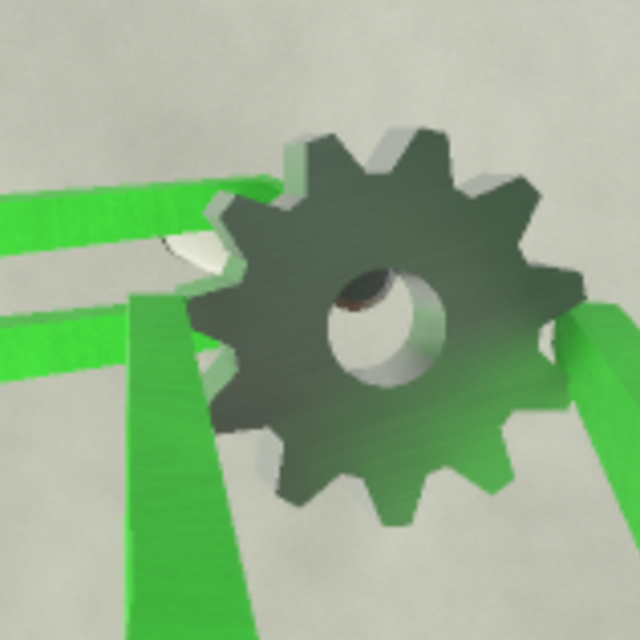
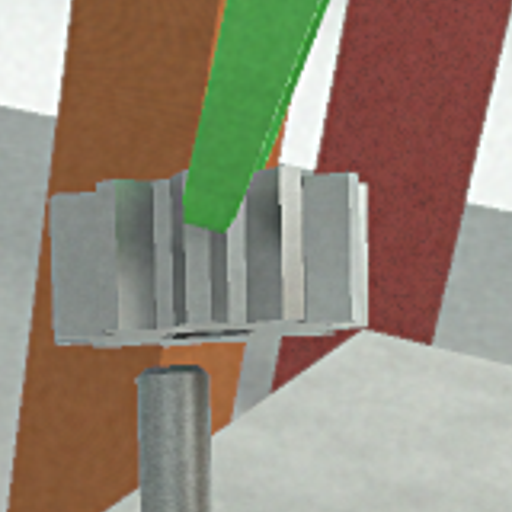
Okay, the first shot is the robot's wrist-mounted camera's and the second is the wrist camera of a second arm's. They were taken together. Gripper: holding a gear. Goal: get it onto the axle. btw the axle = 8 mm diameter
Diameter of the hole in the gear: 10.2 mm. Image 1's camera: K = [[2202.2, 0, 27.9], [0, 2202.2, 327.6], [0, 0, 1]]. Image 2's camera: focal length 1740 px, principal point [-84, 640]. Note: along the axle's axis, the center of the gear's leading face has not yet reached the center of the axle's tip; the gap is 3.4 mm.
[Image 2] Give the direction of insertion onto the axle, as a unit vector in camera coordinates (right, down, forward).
[0.04, 1.00, 0.07]
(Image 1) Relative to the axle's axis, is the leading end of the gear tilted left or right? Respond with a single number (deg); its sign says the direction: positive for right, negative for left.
2
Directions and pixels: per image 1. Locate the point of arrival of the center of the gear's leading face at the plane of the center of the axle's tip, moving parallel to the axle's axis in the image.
[351, 311]
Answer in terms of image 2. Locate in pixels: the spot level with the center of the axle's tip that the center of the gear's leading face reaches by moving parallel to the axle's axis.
[208, 365]
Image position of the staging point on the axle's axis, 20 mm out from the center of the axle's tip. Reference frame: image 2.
[167, 185]
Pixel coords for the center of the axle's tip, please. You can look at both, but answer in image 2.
[172, 367]
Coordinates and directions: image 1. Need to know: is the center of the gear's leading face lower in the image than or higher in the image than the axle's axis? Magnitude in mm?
lower, 3.9 mm
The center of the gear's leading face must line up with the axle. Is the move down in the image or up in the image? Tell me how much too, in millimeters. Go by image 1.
up, 3.9 mm
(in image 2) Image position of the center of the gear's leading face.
[207, 334]
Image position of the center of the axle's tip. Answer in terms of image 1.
[356, 269]
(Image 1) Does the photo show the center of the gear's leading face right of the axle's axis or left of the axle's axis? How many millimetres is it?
left, 0.5 mm
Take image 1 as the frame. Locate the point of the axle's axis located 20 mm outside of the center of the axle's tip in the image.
[402, 283]
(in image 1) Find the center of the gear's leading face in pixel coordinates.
[358, 313]
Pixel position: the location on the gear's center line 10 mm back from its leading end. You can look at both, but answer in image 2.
[205, 242]
